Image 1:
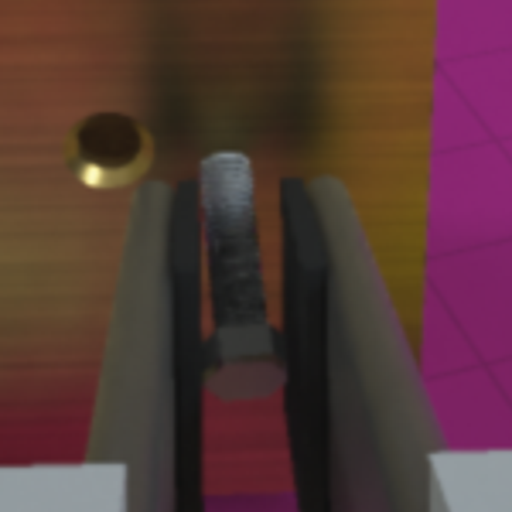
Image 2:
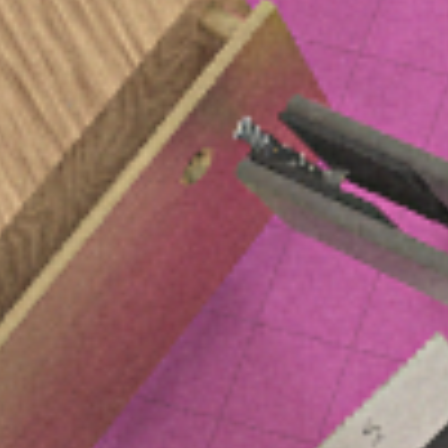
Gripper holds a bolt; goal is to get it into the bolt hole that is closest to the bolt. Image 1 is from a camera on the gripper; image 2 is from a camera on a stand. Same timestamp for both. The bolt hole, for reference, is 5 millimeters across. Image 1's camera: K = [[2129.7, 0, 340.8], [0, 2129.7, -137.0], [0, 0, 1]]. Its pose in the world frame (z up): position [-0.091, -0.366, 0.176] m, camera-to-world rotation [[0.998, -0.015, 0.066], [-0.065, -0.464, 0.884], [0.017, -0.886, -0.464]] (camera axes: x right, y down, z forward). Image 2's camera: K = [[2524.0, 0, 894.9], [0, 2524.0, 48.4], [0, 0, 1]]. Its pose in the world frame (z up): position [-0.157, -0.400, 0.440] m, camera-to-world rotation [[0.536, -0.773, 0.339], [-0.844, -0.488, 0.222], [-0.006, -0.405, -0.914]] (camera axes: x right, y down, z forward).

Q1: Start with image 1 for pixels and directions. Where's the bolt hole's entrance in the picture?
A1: x=108, y=150
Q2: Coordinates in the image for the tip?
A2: x=224, y=166
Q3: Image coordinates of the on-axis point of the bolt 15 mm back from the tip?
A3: x=242, y=346
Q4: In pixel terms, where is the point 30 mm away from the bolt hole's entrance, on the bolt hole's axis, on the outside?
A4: x=93, y=428
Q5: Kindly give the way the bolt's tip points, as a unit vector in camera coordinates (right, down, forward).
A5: [-0.12, -0.76, 0.64]
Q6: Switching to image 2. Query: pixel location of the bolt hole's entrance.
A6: x=197, y=166
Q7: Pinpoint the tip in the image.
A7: x=239, y=127
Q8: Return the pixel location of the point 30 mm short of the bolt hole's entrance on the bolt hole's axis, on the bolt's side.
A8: x=354, y=266
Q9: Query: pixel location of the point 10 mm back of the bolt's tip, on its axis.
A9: x=295, y=162
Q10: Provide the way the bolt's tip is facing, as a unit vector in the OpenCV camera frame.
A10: [-0.82, -0.55, -0.16]
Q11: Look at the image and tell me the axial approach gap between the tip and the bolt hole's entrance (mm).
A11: 0.8 mm
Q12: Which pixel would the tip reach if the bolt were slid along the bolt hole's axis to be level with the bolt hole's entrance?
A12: x=235, y=124
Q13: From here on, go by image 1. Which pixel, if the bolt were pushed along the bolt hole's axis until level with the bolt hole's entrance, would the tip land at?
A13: x=224, y=159
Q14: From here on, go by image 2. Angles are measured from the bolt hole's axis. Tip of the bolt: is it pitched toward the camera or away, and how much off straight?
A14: Toward, 22°
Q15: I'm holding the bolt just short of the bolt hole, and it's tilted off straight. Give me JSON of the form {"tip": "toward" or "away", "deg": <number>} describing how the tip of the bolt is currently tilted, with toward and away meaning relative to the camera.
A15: {"tip": "toward", "deg": 22}
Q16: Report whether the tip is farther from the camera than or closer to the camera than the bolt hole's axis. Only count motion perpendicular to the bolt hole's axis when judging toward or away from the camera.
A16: Farther
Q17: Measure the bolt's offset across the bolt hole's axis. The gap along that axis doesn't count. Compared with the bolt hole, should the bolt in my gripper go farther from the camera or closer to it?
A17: It should go closer to the camera.
